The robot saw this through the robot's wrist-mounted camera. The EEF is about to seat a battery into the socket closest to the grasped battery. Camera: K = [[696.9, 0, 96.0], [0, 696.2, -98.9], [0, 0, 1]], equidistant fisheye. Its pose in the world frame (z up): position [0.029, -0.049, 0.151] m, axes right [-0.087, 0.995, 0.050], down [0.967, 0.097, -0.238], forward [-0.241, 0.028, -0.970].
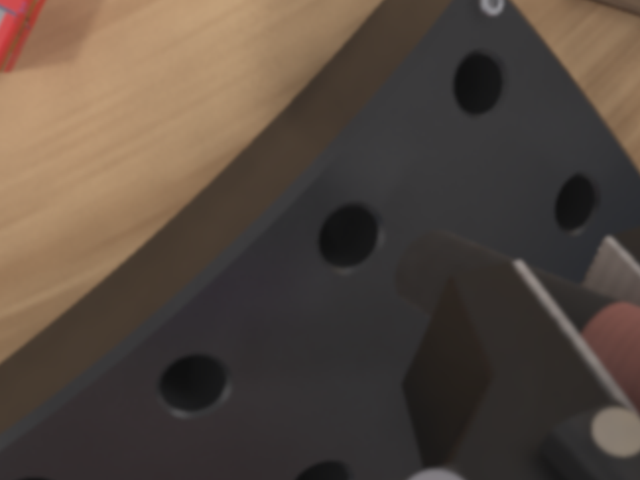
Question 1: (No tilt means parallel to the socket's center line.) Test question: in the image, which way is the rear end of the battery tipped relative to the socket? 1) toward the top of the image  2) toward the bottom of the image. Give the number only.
2
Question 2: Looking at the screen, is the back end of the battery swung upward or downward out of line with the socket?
downward
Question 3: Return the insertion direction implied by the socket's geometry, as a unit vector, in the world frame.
[0.00, 0.00, -1.00]
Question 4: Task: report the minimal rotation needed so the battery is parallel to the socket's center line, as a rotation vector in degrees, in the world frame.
[5, -4, 0]
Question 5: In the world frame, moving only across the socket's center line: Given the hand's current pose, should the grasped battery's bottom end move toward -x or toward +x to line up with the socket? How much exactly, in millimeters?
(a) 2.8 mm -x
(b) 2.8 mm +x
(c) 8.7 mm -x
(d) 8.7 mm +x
b
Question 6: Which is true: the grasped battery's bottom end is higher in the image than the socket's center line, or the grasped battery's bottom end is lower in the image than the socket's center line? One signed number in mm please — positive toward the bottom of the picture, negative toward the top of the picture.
-3.0
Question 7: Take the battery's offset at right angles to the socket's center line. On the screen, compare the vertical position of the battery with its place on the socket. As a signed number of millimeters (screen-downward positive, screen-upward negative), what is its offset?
-3.0 mm
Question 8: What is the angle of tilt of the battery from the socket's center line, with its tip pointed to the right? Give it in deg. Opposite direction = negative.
-5
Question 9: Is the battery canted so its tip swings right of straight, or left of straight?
Left
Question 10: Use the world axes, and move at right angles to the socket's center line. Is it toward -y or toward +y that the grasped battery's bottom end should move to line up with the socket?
+y
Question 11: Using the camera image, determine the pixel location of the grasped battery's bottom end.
[427, 267]
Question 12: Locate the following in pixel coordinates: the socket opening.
[351, 238]
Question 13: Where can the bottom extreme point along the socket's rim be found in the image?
[349, 269]
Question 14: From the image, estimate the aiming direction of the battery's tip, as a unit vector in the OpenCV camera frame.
[-0.13, 0.16, 0.98]
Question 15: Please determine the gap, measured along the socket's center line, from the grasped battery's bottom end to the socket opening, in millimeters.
31.2 mm
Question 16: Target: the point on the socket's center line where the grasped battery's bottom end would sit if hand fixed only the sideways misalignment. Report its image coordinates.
[442, 285]
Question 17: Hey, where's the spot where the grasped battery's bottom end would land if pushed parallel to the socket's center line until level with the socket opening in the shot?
[337, 223]
